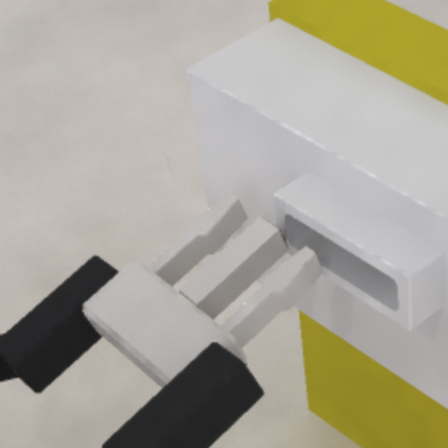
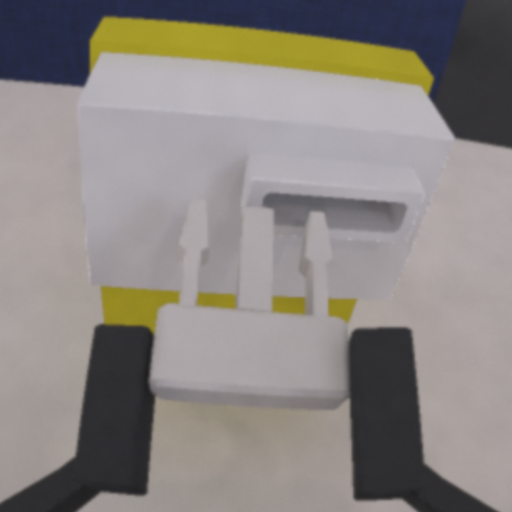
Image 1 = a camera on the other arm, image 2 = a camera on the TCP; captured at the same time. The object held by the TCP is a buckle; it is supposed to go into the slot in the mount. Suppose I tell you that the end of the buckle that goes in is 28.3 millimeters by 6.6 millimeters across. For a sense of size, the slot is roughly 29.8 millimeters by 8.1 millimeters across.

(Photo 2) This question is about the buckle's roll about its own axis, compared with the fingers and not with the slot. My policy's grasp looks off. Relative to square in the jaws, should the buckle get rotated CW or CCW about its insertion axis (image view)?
CCW
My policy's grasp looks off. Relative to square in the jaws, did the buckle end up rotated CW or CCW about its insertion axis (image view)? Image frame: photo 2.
CW
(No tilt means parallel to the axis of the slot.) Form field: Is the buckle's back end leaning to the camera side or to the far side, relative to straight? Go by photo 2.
The back end leans 14° to the far side.
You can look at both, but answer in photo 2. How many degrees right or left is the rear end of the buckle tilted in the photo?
8° left.
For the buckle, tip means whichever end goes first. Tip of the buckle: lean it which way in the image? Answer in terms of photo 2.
Left
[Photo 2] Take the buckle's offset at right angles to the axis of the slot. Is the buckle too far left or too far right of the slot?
left
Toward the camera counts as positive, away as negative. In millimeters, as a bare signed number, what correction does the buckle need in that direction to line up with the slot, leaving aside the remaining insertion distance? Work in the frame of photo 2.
-4
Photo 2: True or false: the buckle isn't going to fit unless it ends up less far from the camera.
False
